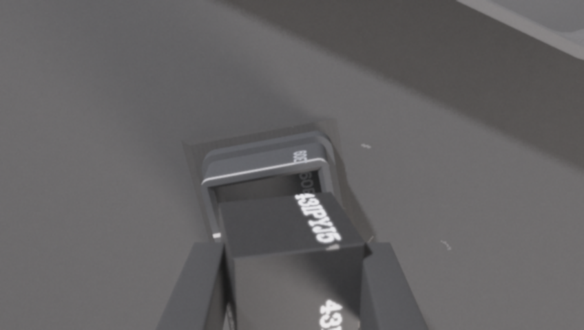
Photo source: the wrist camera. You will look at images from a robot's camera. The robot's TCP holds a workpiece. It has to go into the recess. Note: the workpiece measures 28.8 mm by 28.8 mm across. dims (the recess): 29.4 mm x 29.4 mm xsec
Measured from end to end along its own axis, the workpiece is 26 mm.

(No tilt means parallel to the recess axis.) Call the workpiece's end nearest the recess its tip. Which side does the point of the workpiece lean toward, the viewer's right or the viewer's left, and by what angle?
The viewer's left, 13°

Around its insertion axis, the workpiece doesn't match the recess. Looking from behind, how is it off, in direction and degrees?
Clockwise by 11°

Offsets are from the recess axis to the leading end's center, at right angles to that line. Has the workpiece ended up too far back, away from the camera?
No

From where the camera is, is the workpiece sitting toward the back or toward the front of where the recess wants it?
front

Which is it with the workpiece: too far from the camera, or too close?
Too close to the camera, 0.9 mm.

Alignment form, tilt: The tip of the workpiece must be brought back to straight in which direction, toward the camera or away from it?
The tip must be brought back 2° away from the camera.

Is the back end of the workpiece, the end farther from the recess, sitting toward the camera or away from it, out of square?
Away from it

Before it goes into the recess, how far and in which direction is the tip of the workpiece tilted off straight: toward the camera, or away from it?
2° toward the camera
